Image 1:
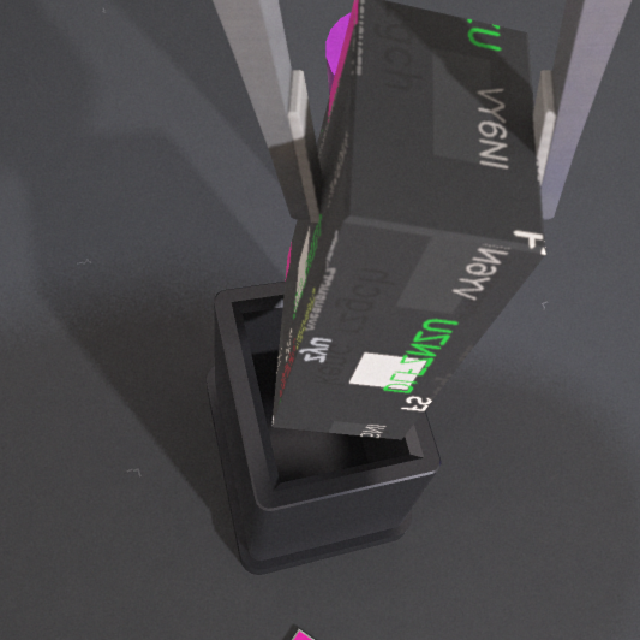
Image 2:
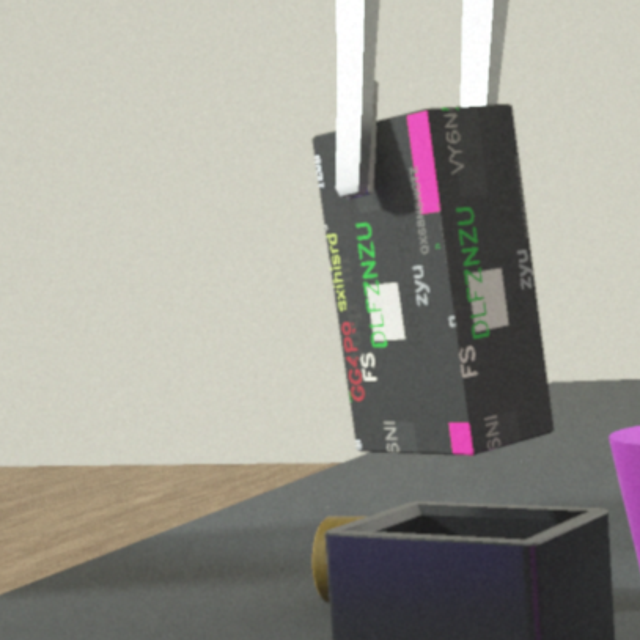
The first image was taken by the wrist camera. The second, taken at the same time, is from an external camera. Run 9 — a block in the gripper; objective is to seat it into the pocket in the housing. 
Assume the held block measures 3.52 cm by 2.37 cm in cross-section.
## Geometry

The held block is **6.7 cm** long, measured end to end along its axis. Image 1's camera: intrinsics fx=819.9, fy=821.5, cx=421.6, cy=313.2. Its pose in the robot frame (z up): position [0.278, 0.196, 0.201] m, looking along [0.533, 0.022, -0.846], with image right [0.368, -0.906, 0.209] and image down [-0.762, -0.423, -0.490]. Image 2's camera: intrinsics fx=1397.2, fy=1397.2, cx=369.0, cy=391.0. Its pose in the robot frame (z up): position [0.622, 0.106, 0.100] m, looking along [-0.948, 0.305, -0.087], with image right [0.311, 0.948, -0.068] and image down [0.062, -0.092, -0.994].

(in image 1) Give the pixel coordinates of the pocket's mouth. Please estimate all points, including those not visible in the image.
(325, 378)
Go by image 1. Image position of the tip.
(342, 346)
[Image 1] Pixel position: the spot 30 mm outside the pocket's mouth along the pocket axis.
(343, 306)
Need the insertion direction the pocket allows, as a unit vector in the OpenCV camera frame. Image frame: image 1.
[-0.21, 0.49, 0.85]
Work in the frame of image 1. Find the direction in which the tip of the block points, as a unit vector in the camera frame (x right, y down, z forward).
[-0.27, 0.45, 0.85]
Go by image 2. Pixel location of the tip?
(453, 442)
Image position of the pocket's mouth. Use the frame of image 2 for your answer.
(467, 520)
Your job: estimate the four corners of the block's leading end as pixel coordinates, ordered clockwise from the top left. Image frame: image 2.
(360, 452), (436, 431), (550, 433), (473, 455)
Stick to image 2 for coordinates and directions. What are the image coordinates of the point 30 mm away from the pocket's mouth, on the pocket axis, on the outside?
(458, 378)
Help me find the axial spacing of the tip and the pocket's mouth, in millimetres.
16.6 mm
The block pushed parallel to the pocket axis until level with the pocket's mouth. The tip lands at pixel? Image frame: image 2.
(458, 521)
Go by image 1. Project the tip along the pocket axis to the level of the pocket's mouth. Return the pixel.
(332, 383)
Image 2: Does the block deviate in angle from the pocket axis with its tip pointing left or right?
Right
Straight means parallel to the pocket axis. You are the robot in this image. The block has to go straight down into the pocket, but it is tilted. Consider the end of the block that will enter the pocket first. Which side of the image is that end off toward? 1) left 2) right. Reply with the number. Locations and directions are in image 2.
2
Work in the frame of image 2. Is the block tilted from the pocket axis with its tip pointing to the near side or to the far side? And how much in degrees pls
Far side, 1°
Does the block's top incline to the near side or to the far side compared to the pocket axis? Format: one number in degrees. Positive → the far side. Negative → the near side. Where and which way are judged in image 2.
-1
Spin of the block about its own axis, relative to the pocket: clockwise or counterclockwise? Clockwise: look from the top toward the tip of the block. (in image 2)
Clockwise
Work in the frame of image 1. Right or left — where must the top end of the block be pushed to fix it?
It must be pushed to the left.
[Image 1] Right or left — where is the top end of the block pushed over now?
It is pushed over to the right.
